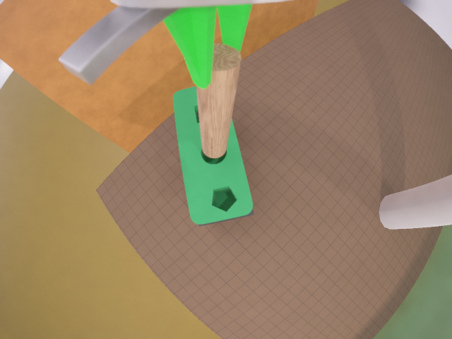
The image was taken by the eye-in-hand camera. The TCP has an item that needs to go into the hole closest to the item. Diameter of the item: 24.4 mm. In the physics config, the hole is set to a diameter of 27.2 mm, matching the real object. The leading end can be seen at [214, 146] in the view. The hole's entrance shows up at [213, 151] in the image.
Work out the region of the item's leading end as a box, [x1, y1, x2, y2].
[202, 136, 226, 158]
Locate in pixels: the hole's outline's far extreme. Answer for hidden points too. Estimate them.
[209, 140]
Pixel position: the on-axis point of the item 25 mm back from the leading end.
[214, 134]
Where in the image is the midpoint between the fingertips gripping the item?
[217, 68]
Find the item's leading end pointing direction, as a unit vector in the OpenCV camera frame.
[-0.07, 0.33, 0.94]
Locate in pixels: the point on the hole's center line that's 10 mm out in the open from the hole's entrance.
[212, 148]
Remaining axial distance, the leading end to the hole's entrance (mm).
Can't tell exactly at this size: probably 8 to 30 mm. A closer look would settle it.
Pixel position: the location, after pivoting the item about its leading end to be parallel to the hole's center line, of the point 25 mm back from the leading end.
[210, 136]
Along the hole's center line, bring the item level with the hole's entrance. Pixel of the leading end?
[215, 151]
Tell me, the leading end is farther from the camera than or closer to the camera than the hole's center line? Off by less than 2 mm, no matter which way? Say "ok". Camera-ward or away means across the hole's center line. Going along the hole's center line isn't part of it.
ok
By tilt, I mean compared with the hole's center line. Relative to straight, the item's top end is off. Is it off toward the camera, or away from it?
away
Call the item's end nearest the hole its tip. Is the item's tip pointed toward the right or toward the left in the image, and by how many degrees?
Toward the left, 9°
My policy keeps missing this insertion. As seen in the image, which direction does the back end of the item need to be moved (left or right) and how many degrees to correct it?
Left, 9 degrees
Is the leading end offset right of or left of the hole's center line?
Right
